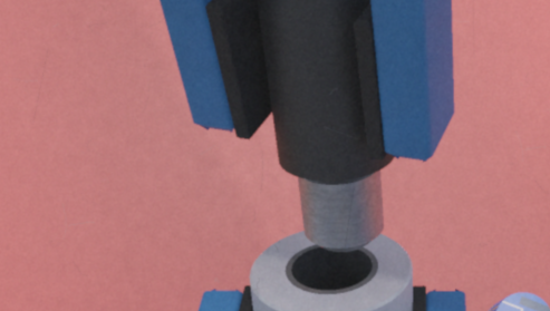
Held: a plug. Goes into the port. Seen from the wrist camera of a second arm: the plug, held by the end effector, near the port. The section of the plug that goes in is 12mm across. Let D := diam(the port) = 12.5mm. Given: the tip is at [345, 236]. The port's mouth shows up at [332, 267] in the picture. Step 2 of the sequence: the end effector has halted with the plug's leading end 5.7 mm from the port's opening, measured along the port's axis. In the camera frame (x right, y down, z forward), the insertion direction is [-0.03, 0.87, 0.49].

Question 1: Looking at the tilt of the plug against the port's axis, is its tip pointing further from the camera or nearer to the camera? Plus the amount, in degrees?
Nearer, 1 deg
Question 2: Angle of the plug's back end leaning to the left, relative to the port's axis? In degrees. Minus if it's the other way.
2
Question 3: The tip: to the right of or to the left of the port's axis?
Right
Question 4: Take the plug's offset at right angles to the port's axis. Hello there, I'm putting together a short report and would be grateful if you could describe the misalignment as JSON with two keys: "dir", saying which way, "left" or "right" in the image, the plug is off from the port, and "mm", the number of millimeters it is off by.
{"dir": "right", "mm": 2.2}
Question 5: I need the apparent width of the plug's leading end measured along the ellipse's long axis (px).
56 px
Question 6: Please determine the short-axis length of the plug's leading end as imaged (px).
29 px
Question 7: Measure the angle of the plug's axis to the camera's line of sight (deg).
58 deg
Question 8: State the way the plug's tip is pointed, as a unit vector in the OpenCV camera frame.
[0.00, 0.87, 0.49]
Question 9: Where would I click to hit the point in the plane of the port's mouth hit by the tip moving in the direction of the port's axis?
[346, 267]
